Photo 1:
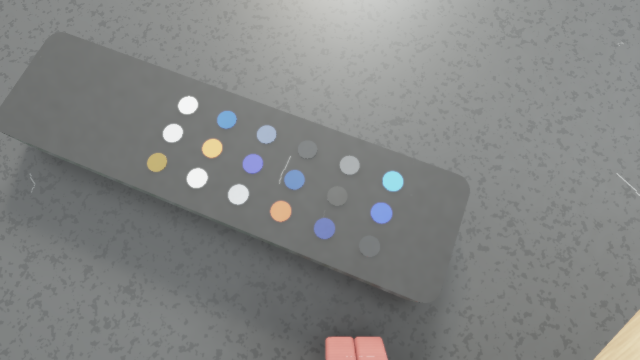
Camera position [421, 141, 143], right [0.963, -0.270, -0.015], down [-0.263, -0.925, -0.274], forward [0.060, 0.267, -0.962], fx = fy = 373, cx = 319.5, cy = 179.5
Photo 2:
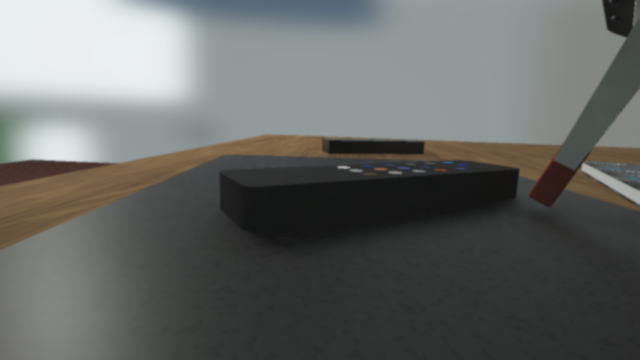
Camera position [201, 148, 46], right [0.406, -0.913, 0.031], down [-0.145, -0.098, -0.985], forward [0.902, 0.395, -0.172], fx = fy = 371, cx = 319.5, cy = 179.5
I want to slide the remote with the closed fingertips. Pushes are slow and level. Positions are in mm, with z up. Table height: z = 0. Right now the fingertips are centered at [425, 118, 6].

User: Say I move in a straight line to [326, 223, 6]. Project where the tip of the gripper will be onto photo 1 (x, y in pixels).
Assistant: [39, 147]

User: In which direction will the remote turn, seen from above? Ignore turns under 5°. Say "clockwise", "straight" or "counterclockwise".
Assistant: straight
